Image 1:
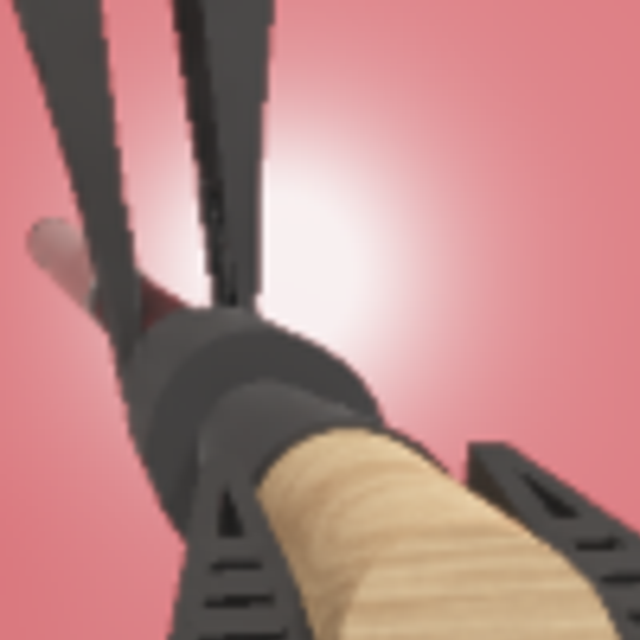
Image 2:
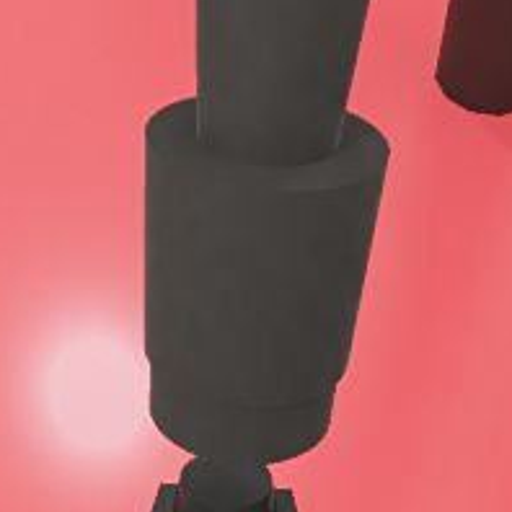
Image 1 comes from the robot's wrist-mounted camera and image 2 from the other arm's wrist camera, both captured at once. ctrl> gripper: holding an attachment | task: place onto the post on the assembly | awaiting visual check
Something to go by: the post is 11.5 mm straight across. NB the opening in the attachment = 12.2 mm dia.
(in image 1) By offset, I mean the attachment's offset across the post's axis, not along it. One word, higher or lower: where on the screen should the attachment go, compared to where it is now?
higher
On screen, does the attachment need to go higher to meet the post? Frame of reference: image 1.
Yes
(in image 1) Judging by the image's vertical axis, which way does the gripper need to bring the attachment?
Up
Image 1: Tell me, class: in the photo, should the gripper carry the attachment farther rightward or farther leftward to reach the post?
It should carry it farther rightward.
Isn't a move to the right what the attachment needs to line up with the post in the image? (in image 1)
Yes
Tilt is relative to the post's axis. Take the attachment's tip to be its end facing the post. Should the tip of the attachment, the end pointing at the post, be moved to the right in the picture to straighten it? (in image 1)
No
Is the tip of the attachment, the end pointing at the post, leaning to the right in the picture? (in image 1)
Yes
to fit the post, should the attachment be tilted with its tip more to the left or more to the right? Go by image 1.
left
